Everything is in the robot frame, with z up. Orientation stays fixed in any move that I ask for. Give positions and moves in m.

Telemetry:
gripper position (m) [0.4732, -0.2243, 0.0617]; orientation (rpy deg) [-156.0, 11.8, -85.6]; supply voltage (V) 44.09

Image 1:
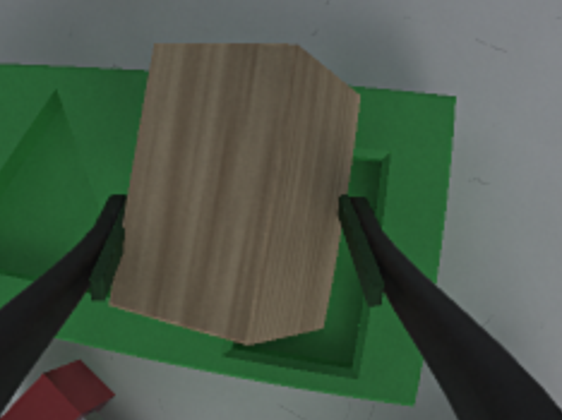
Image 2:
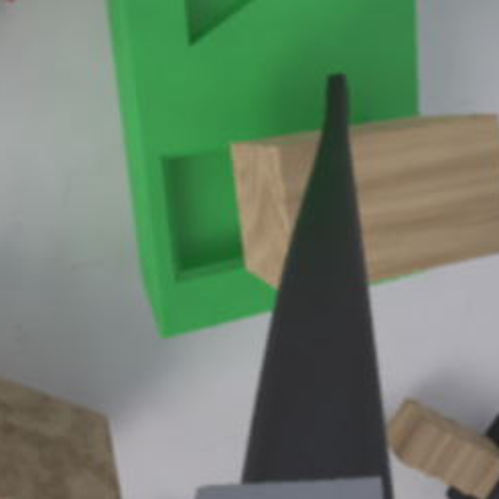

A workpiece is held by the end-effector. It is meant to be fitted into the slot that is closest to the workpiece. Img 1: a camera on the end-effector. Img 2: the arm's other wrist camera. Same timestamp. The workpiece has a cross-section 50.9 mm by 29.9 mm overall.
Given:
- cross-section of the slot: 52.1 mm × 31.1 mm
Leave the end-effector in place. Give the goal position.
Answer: [0.4732, -0.2243, 0.0617]
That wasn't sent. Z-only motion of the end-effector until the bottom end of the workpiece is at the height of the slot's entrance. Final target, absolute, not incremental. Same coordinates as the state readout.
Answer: [0.4732, -0.2243, 0.0474]
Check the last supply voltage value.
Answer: 44.09 V
